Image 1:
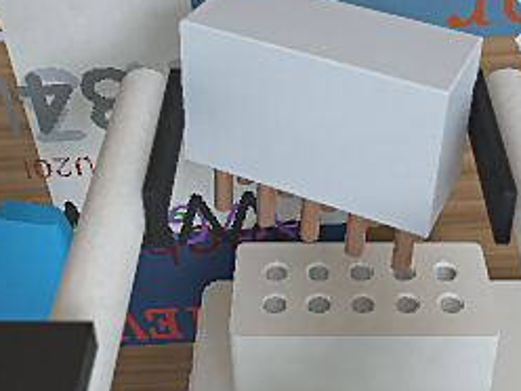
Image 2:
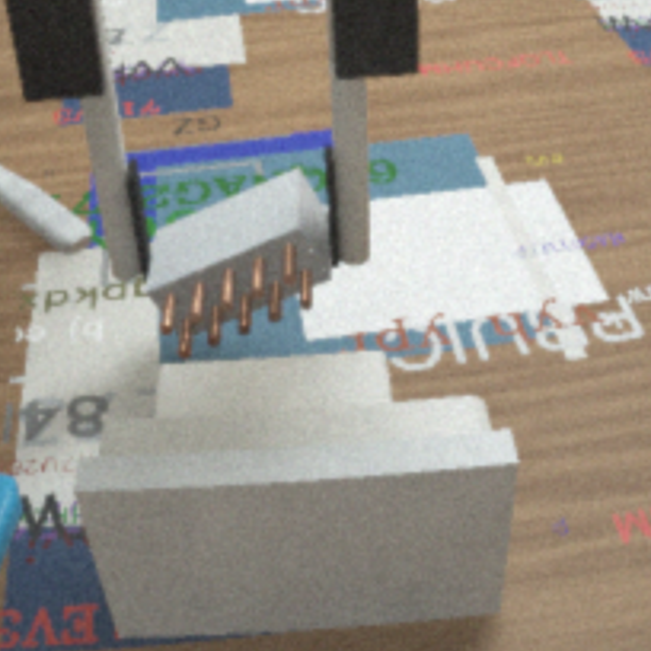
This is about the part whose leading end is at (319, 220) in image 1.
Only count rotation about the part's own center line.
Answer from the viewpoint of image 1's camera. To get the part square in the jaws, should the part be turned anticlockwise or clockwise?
anticlockwise

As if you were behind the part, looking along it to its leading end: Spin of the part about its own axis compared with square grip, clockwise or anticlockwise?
clockwise

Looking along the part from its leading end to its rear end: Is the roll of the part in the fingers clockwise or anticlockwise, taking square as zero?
anticlockwise

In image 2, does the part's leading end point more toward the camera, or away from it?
toward
